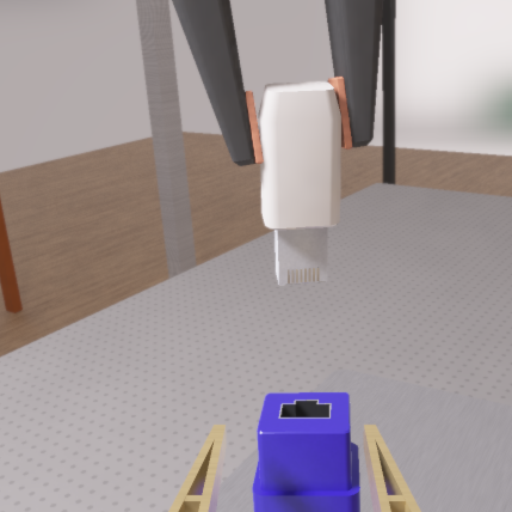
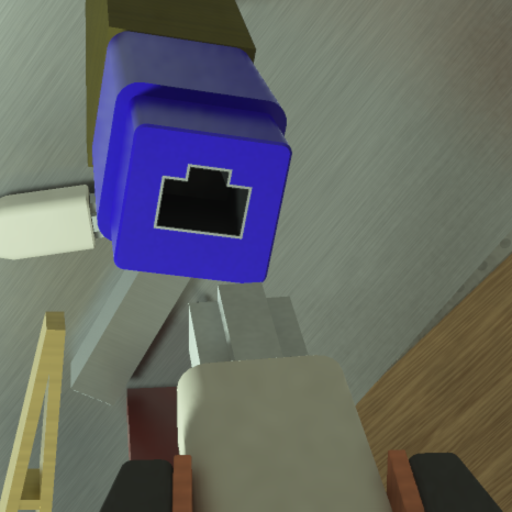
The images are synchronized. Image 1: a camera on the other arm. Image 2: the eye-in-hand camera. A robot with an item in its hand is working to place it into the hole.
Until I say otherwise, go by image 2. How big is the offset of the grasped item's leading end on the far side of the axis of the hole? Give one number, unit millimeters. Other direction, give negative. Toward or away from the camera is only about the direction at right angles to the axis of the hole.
+1

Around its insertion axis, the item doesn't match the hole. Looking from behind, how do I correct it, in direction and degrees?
Clockwise by 11°

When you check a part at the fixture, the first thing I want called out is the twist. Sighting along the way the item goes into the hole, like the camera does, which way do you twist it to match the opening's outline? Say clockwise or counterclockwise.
clockwise

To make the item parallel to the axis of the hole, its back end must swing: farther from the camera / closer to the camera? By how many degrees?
closer, 9°

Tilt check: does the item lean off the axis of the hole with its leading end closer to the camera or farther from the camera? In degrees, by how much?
closer, 9°
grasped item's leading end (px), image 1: x=301, y=278
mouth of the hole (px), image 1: x=305, y=410
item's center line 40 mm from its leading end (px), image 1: x=299, y=111
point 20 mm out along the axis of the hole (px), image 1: x=302, y=337
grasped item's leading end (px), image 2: x=238, y=322
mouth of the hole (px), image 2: x=202, y=207
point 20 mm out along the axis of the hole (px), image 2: x=219, y=261
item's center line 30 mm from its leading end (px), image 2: x=284, y=507
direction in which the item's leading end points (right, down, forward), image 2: [-0.13, -0.48, 0.87]
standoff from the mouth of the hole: 35 mm
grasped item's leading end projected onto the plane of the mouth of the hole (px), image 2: x=204, y=215
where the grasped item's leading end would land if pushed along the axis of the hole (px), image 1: x=307, y=412
